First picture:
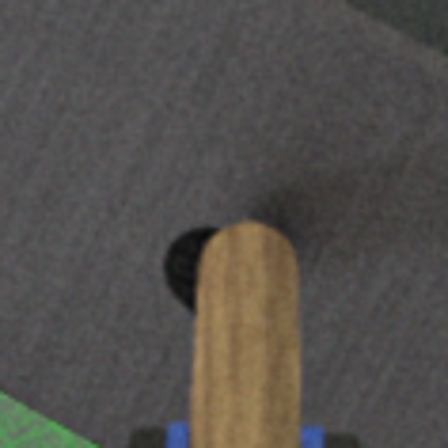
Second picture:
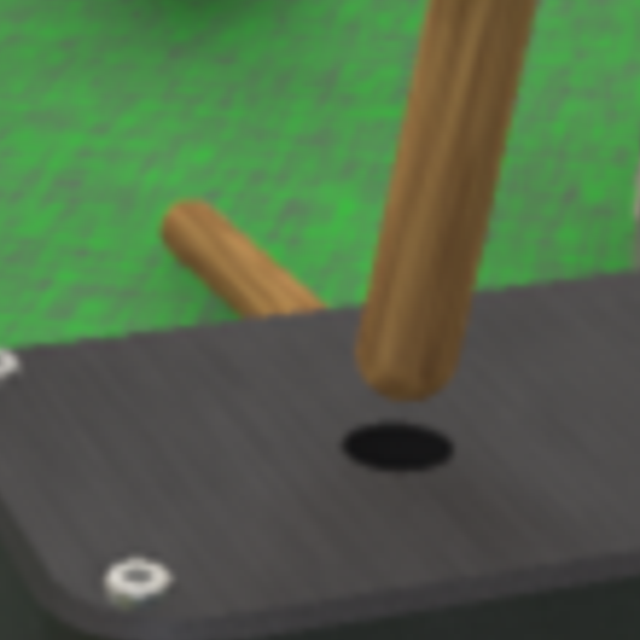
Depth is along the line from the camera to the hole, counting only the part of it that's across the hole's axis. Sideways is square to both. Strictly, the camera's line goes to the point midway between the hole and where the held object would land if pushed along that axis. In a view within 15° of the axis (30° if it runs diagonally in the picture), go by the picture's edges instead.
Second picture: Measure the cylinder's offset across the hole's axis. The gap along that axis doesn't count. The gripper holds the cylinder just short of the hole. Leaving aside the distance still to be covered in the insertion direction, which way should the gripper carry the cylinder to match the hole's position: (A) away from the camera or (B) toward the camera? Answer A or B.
B

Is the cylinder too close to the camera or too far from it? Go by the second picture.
Too far

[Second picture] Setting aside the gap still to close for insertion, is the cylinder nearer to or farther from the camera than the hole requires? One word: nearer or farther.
farther

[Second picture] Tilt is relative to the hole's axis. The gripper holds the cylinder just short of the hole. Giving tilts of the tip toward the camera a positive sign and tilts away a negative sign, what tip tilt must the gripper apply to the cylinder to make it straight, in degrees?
-11°

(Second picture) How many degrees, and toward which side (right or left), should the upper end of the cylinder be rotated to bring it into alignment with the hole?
9° to the left

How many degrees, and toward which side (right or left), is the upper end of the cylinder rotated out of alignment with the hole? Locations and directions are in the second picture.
9° to the right
